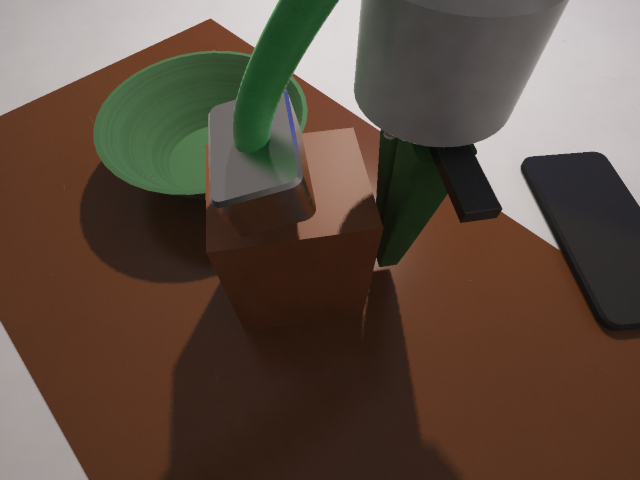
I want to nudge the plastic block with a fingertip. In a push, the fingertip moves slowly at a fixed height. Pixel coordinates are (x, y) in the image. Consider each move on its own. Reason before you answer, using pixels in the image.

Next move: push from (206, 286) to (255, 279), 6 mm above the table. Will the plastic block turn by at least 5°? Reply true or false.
Center of mass: (293, 239)
Looking along the push, its line passes 1 mm left of the center of mass.
That leaves almost no lever to turn it.
Answer: false

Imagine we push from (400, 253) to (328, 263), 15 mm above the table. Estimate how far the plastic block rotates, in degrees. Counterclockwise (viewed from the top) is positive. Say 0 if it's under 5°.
Center of mass: (293, 239)
The line of the push goes through the center of mass.
That leaves almost no lever to turn it.
Answer: 0
